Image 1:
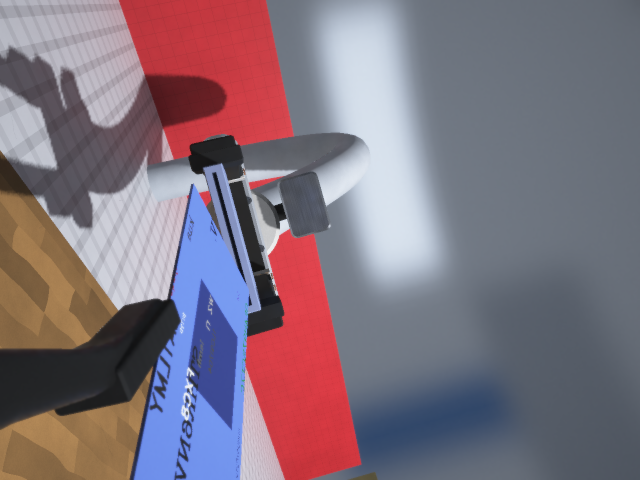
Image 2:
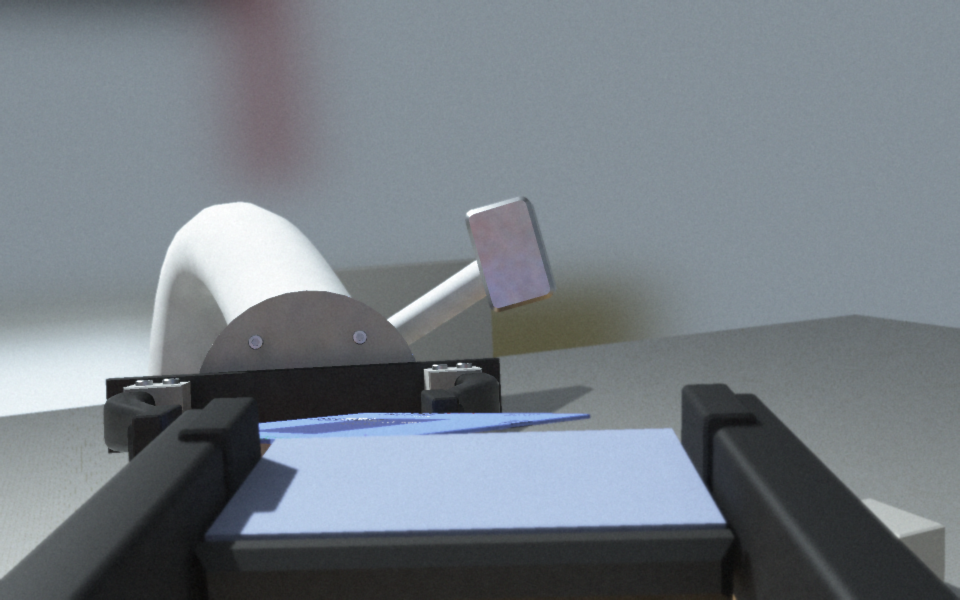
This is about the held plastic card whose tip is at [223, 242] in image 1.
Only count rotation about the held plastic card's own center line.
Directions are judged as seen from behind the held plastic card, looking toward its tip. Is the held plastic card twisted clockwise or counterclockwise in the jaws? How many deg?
Clockwise, 1°

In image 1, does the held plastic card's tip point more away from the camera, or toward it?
Away
